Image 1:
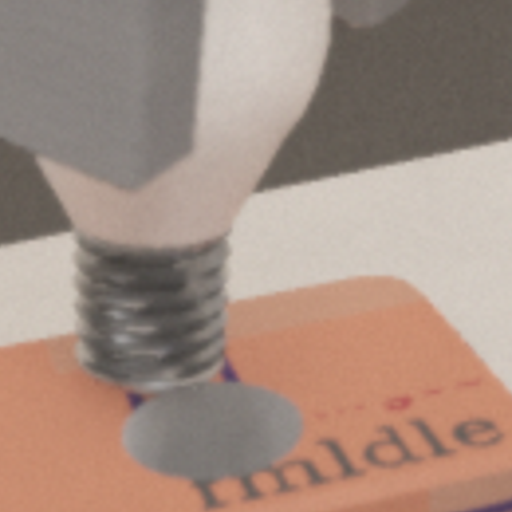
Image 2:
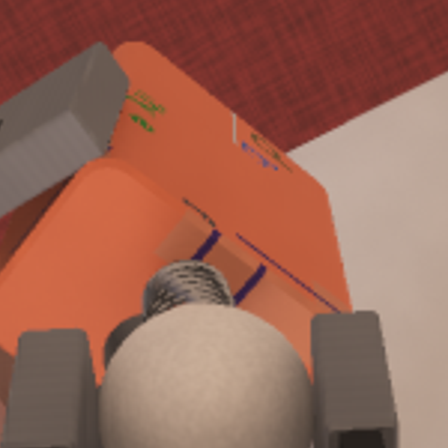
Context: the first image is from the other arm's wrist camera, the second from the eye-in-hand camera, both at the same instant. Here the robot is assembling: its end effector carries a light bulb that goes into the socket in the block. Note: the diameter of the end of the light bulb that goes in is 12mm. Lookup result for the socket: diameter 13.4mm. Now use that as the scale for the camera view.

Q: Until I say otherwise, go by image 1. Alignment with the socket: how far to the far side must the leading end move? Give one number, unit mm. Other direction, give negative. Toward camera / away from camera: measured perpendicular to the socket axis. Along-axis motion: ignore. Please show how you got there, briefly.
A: Image 1: leading end at (151,360), socket at (213,428)
Image 2: leading end at (186,298), socket at (152,358)
Let g be the gap along the axis, d the offset away from image 1's camera, and s the offset to the right in image 1
s ≈ -4.1 mm
In image 1 it looks 5.7 mm out along the axis: 0.84 g + 0.54 d + 0.01 s = 5.7
In image 2 it looks -8.1 mm out along the axis: 0.48 g - 0.63 d + 0.61 s = -8.1
Solving: g = 0.8 mm, d = 9.5 mm
=> -9.5
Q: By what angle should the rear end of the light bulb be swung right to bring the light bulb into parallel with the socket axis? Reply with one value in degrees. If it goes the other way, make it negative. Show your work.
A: Leading end at (151,360)
10 mm back along its center line: (152,240)
If it were straight, that would be at (137,243)
The difference has a component of 14.6 px right
At about 13.51 px/mm, that's 14.6 / 13.51 = 1.1 mm
Its rear end leans asin(1.1 / 10) = 6° that way, so its leading end points left
=> -6
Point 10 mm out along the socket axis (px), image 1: (202,308)
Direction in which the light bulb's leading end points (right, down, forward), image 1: [-0.06, 0.84, 0.53]
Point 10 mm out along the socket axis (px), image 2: (149,395)
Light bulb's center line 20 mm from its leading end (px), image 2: (201,381)
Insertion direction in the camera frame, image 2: [-0.04, -0.54, 0.84]
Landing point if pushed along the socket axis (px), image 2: (186,296)
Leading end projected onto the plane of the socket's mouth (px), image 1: (152,369)
